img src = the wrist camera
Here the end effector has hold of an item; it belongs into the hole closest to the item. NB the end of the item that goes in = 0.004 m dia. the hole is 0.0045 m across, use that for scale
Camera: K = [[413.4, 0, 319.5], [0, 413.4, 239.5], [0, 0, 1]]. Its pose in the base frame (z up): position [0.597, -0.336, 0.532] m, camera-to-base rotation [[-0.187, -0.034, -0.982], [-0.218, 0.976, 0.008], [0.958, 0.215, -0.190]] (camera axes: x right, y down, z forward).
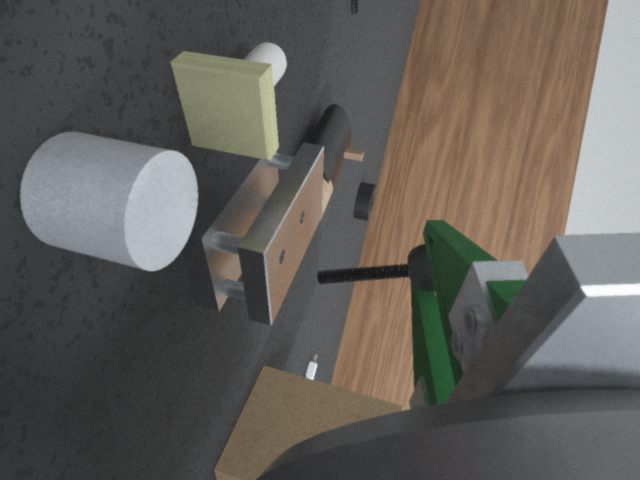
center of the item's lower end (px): (319, 277)
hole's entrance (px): (282, 256)
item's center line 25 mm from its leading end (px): (411, 270)
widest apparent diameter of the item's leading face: 14 px
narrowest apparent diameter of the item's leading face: 4 px
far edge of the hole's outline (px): (284, 257)
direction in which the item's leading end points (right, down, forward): [-0.95, 0.10, 0.31]
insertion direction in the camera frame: [-0.96, -0.22, 0.19]
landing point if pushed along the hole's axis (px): (278, 267)
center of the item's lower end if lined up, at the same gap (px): (322, 266)
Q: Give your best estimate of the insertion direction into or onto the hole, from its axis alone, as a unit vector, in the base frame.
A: [0.00, 0.00, -1.00]
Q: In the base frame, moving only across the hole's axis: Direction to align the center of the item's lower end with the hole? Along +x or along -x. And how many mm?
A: -x, 1.5 mm
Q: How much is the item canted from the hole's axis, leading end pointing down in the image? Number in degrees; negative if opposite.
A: 17
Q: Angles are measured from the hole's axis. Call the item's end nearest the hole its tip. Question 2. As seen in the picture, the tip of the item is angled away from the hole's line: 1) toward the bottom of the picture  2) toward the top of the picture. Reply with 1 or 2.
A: 1
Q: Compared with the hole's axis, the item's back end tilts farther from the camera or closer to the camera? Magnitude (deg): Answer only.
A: closer, 9°
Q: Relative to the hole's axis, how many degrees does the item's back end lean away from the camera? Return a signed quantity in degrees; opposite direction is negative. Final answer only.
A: -9
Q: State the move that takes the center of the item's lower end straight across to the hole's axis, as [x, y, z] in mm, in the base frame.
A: [-1.5, -3.0, 0.0]
